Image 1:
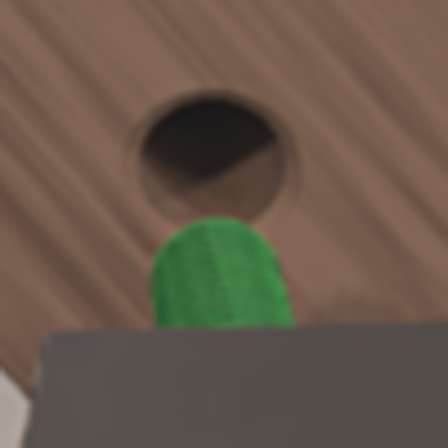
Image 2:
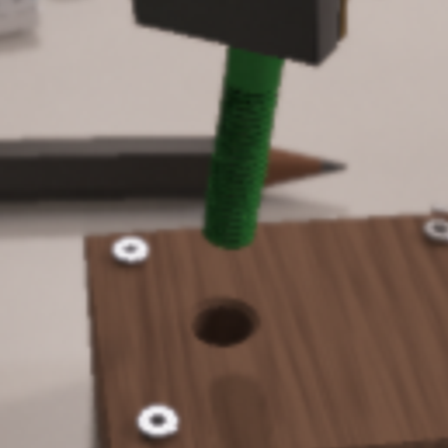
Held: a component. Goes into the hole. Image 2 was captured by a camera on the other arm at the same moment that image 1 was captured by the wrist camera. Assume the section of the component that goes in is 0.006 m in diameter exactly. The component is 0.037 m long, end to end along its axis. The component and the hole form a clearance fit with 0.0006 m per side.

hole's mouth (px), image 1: [211, 173]
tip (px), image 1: [214, 277]
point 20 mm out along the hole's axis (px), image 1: [215, 370]
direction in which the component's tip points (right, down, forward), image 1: [-0.13, -0.39, 0.91]
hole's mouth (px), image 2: [222, 321]
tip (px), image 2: [228, 234]
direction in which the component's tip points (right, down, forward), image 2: [-0.09, 0.69, 0.72]
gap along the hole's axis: 12.2 mm
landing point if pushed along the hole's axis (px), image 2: [224, 318]
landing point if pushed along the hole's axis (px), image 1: [212, 164]

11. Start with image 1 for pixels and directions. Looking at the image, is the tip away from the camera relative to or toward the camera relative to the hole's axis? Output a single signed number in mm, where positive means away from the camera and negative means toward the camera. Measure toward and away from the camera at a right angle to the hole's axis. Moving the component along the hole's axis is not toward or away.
-0.5

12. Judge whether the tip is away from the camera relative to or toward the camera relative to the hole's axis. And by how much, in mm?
0.5 mm toward

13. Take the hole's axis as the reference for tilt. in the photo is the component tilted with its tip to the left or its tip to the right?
left

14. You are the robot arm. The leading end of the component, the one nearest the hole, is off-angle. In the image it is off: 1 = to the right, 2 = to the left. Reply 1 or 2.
2
